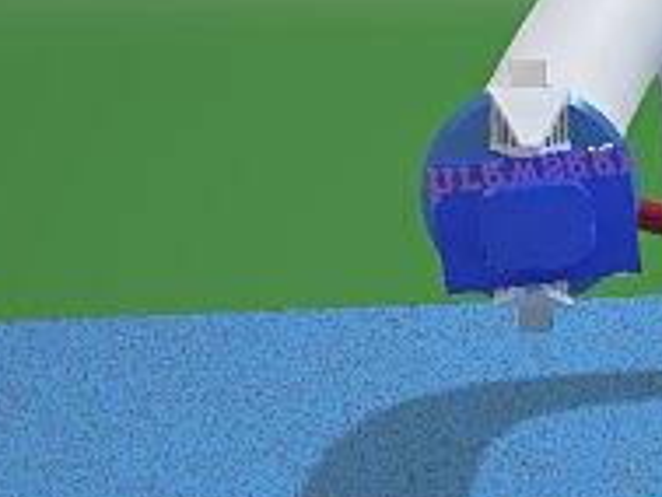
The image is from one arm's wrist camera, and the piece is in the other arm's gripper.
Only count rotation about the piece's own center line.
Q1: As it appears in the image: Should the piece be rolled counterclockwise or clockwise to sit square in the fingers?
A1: clockwise
